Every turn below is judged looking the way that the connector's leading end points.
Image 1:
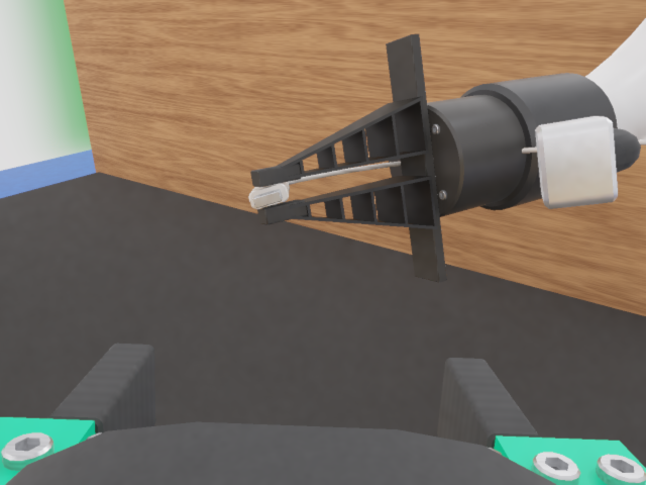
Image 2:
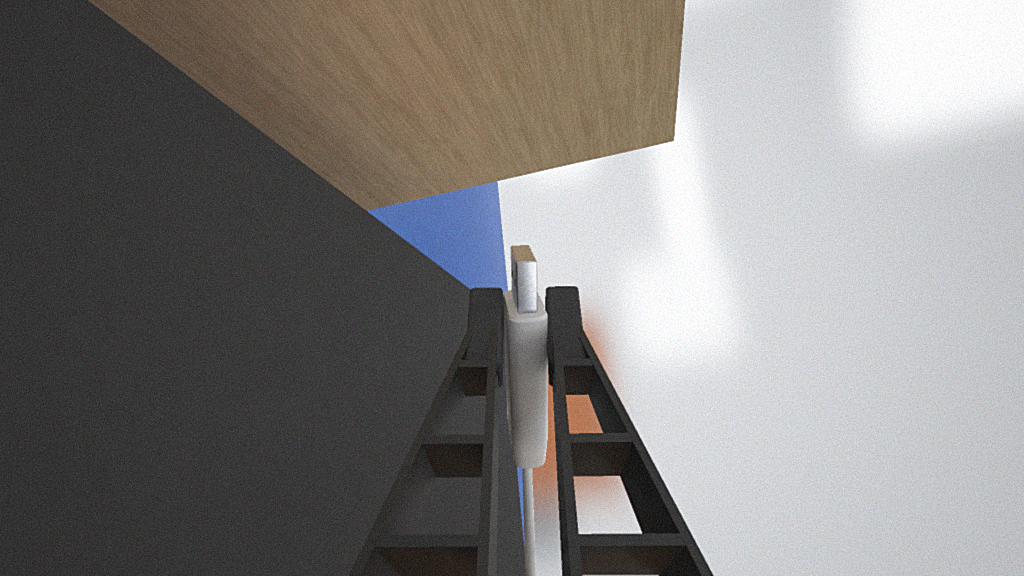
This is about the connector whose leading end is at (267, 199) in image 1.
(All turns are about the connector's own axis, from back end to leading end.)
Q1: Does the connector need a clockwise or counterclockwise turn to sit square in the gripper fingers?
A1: counterclockwise

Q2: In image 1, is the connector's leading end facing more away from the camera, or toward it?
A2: toward

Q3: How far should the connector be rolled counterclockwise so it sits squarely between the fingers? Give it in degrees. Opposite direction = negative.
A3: 7.1
